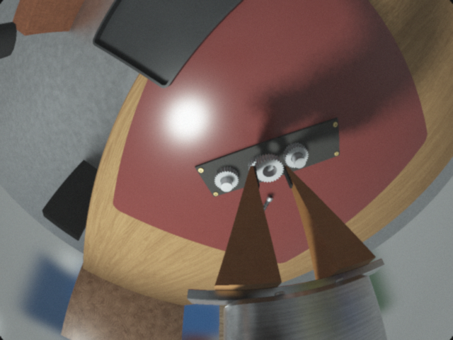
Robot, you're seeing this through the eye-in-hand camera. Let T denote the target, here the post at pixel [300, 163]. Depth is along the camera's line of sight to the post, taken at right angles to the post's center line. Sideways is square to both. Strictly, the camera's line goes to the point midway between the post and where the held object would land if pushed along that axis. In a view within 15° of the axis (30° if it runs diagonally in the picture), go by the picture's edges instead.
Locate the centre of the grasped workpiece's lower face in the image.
(267, 165)
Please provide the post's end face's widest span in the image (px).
12 px
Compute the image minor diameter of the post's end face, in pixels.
9 px
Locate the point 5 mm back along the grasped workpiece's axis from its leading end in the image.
(268, 168)
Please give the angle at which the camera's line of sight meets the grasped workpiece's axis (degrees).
37°
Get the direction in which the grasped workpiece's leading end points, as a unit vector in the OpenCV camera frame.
[-0.01, -0.59, 0.80]
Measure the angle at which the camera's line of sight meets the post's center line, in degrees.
41°
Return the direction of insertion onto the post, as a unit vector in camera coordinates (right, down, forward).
[-0.01, -0.59, 0.80]
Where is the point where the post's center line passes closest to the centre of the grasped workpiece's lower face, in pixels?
(301, 164)
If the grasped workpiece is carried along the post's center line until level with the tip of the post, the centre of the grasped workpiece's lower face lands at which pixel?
(267, 164)
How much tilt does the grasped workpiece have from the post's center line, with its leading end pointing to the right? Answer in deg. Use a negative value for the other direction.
0
